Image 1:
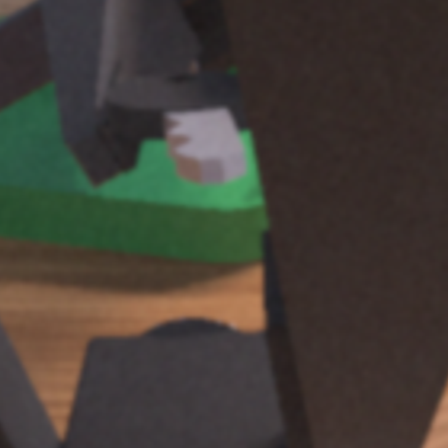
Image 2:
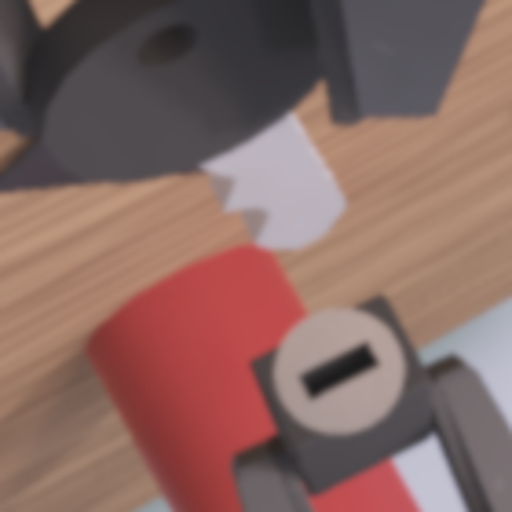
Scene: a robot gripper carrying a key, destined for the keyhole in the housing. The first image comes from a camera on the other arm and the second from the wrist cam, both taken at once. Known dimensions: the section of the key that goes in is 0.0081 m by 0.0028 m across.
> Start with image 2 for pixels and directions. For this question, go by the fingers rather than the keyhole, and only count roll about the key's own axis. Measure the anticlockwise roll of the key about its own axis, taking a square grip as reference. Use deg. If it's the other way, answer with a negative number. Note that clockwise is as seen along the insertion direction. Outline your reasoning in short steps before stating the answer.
Across its tip, its midline runs from (290, 235) to (316, 220)
Square in the fingers, that would run from (289, 229) to (318, 226)
So it's rolled about 26° anticlockwise
Answer: 26
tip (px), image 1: (212, 171)
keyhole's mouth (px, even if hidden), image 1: (197, 395)
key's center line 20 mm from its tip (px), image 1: (196, 127)
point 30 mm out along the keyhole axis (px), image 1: (212, 256)
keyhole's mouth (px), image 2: (339, 370)
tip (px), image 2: (303, 228)
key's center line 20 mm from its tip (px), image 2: (236, 134)
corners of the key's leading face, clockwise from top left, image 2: (283, 221), (309, 207), (324, 234), (298, 249)
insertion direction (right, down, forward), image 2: [0.03, 0.35, 0.94]
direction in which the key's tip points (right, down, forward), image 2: [0.19, 0.34, 0.92]
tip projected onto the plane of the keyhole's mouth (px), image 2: (340, 386)
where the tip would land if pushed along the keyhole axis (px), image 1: (186, 377)

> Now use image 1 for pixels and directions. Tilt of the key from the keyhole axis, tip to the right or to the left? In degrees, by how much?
7° right

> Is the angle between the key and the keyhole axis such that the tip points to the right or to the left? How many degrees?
7° right
